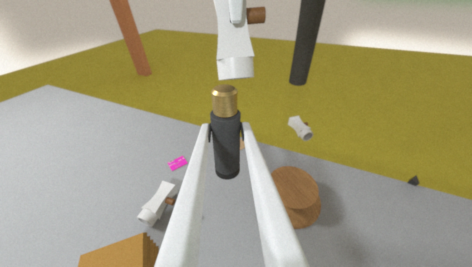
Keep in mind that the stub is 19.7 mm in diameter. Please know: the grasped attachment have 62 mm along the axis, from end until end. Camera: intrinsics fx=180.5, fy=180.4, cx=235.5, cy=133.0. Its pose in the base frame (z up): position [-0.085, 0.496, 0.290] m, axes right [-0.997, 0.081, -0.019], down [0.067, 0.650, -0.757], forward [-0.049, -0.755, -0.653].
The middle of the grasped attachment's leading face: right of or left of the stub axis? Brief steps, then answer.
Leading end at (236, 78), stub at (224, 88)
Gap along the axis ≈ 6.7 mm
Pushed straight on, it lands at (236, 87)
Its miss has a component of 12.0 px right
Scale that way ≈ 1.34 px/mm
Offset = 12.0 / 1.34 = 9.0 mm
Answer: Right
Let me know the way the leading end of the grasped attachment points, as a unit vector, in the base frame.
[-0.04, 0.43, -0.90]
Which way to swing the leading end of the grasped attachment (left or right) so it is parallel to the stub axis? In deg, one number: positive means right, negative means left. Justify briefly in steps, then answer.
Leading end at (236, 78)
30 mm back along its center line: (232, 33)
If it were straight, that would be at (236, 31)
The difference has a component of 3.5 px left
At about 1.52 px/mm, that's 3.5 / 1.52 = 2.3 mm
Its back end leans asin(2.3 / 30) = 4° that way, so its leading end points right
Answer: -4
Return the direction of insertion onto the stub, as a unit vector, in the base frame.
[0.03, 0.07, -1.00]
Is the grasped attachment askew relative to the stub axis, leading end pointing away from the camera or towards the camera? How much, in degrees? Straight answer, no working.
Towards, 21°
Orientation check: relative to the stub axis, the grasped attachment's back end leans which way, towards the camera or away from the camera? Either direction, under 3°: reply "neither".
Away
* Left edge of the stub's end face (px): (213, 88)
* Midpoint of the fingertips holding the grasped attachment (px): (230, 20)
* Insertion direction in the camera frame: [0.00, 0.80, 0.60]
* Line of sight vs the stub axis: 67°
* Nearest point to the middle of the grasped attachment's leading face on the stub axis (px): (224, 79)
